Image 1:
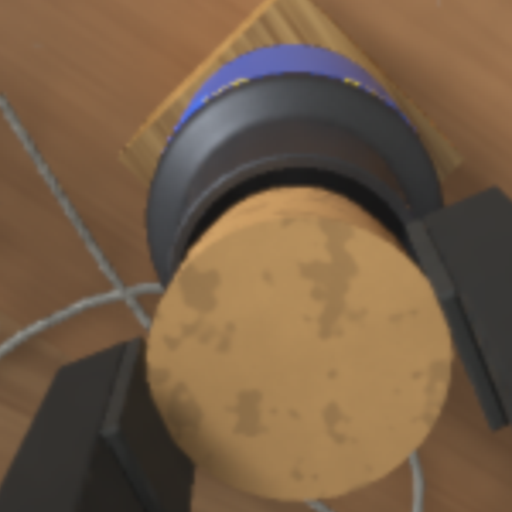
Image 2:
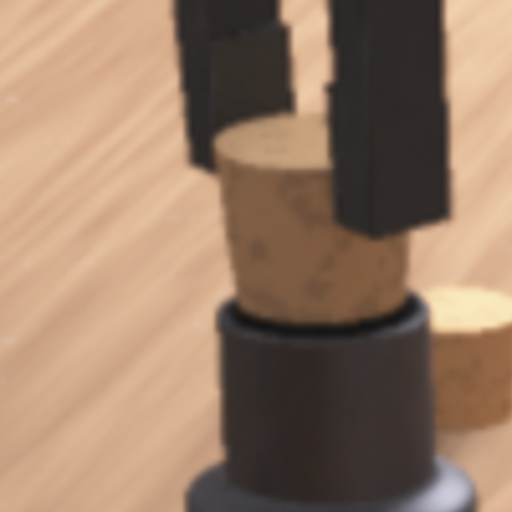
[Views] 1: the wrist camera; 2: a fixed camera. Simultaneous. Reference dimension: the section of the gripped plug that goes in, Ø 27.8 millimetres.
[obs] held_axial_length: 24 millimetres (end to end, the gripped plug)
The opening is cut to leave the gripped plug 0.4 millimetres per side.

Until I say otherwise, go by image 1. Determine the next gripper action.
It's lined up and straight, so guide it straight in.
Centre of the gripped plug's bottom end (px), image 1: (296, 291)
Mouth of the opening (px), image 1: (299, 285)
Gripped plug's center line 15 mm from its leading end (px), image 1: (298, 333)
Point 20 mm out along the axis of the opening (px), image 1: (302, 343)
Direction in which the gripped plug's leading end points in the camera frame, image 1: [0.02, -0.19, 0.98]
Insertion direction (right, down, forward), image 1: [0.02, -0.20, 0.98]
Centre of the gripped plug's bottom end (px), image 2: (320, 295)
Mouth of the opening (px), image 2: (322, 308)
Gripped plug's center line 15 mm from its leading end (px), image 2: (317, 199)
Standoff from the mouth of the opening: 1.8 mm
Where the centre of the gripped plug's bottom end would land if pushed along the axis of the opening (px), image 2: (321, 307)
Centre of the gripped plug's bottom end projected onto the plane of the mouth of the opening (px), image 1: (296, 286)
